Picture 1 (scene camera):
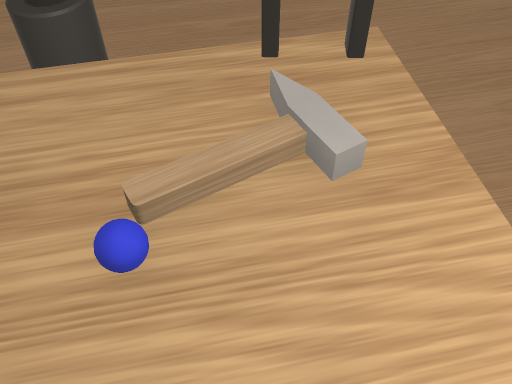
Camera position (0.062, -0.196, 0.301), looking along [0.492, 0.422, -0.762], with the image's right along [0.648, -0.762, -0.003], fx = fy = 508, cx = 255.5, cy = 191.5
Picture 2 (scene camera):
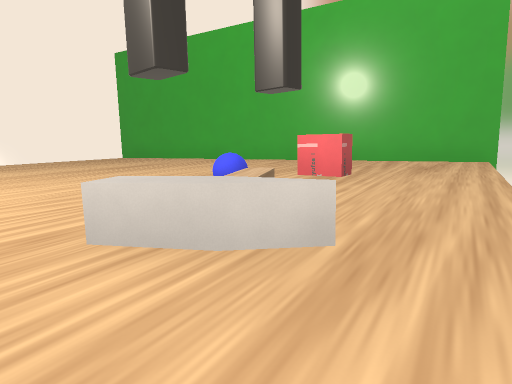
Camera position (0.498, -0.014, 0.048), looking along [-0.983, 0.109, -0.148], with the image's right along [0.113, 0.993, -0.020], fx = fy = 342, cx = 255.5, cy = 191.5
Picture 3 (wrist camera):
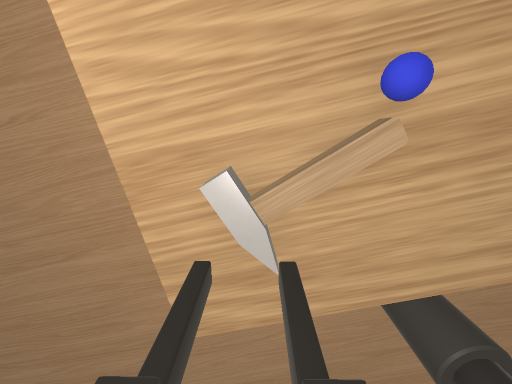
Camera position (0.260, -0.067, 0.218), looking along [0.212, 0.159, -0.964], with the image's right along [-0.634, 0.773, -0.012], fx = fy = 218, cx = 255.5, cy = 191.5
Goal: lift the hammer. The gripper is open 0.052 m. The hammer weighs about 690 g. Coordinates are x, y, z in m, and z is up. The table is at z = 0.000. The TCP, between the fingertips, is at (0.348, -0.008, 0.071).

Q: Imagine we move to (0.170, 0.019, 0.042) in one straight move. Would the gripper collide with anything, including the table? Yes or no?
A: No

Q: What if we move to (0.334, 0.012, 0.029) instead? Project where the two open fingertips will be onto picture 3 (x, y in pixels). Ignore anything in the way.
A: (246, 246) and (300, 246)

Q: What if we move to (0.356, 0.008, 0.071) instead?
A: (222, 290) and (287, 290)

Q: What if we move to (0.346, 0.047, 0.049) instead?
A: (267, 289) and (324, 289)

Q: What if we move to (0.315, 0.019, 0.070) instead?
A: (266, 262) and (333, 262)
